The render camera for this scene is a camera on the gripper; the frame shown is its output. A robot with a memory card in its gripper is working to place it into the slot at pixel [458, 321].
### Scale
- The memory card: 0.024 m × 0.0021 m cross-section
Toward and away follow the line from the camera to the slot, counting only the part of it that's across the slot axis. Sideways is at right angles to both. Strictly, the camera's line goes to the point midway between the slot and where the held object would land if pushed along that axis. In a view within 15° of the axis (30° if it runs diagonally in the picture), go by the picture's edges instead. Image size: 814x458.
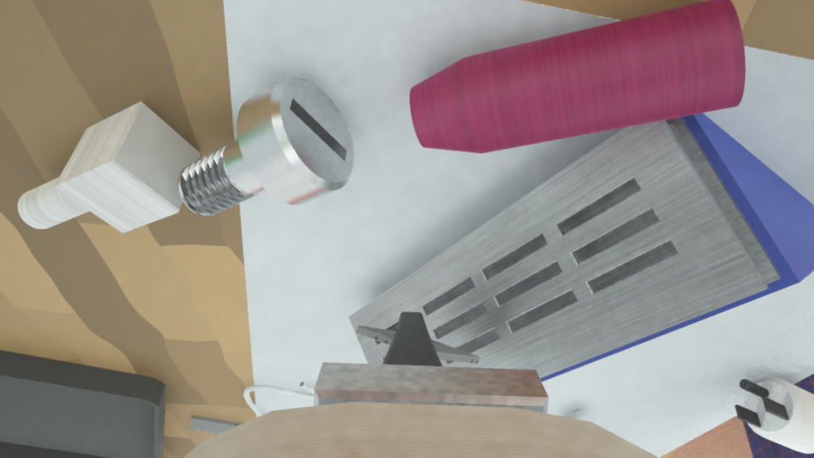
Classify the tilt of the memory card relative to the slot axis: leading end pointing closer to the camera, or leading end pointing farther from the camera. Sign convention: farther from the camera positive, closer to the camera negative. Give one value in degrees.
18
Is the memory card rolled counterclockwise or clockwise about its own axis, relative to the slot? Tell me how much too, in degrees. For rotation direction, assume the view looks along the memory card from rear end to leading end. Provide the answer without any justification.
clockwise, 38°
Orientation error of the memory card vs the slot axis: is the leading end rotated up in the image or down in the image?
down
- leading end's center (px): (446, 348)
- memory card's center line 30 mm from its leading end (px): (393, 341)
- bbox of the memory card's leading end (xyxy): [415, 334, 480, 363]
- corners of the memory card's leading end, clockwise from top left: (417, 334), (480, 356), (478, 363), (415, 340)
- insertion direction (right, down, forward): [0.69, -0.12, 0.71]
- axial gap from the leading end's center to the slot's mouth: 7.7 mm
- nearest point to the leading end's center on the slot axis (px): (442, 327)
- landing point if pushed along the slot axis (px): (462, 342)
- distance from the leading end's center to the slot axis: 6.8 mm
